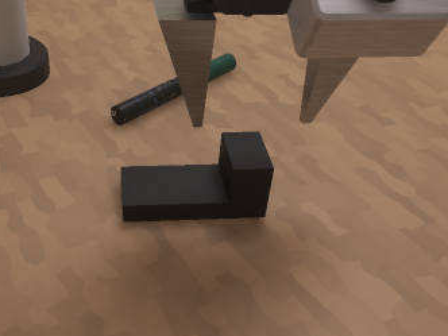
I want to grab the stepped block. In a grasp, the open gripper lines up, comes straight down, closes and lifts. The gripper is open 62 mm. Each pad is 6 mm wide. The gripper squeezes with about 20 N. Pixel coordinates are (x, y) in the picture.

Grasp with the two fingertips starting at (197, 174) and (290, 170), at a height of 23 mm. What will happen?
It's held firmly, and lifts cleanly.
